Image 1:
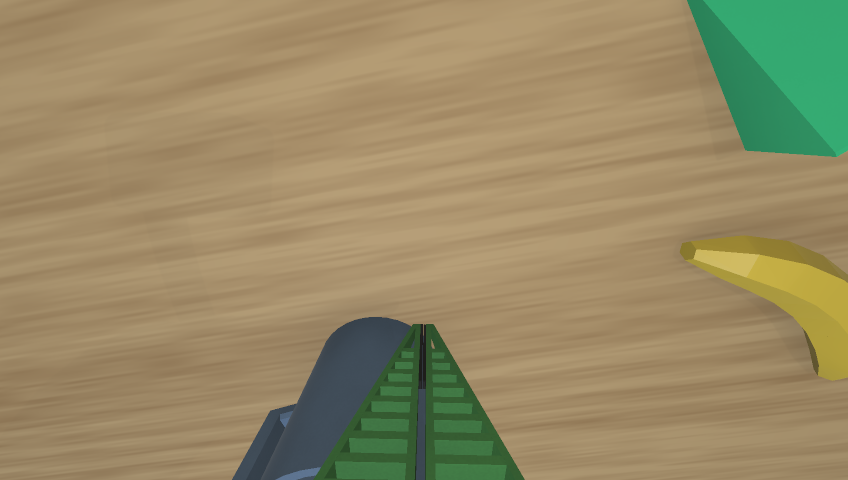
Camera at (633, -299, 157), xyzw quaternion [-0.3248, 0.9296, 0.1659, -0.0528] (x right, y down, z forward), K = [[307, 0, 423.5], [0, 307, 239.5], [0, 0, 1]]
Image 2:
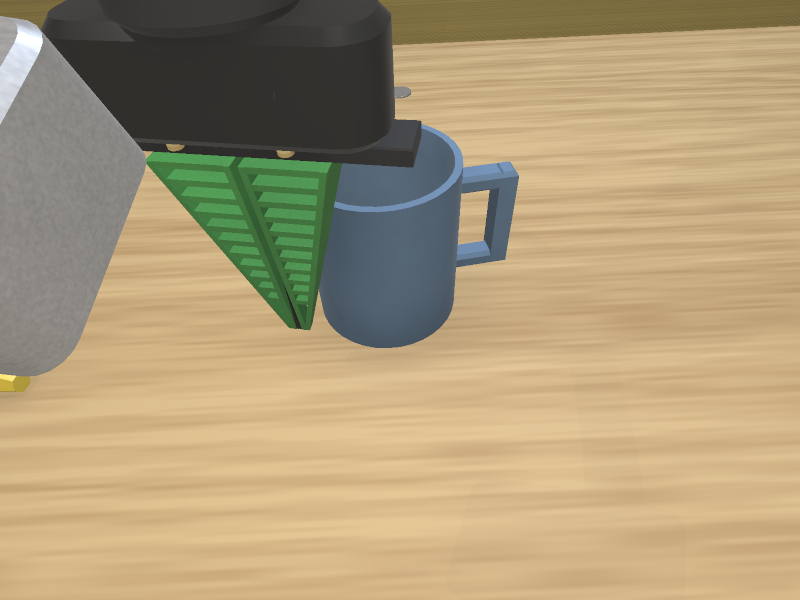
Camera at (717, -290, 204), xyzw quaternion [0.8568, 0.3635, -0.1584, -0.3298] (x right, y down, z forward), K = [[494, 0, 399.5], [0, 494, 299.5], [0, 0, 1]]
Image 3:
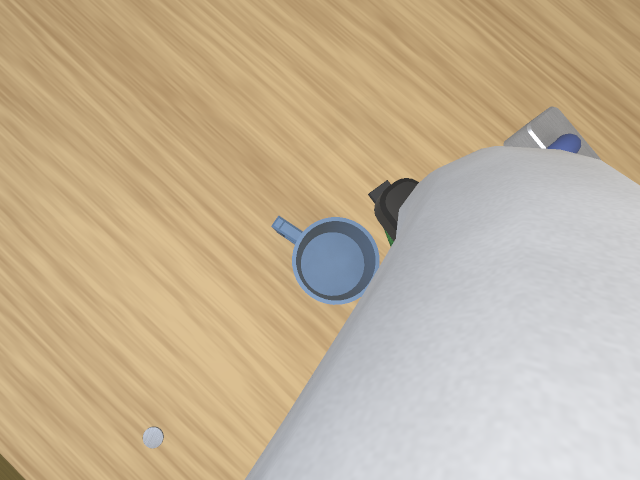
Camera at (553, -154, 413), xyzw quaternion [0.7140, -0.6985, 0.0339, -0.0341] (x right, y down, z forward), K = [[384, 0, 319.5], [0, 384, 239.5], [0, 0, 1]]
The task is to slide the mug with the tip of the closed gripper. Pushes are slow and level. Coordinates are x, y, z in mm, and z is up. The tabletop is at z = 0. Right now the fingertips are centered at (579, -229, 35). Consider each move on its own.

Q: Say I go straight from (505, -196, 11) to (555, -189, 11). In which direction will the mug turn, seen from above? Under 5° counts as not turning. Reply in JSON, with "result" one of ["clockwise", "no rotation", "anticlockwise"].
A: {"result": "anticlockwise"}

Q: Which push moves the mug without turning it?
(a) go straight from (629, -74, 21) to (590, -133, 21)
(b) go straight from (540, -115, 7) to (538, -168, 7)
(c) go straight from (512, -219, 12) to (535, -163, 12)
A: (a)

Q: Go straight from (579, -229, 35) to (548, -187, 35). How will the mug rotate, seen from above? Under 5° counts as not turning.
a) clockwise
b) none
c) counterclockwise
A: a

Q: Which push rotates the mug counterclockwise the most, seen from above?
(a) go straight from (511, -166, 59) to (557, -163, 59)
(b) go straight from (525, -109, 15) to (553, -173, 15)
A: (b)

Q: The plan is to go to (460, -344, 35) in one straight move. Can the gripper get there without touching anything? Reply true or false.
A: true

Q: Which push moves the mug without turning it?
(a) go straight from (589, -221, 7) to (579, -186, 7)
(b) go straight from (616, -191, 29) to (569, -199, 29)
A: (a)
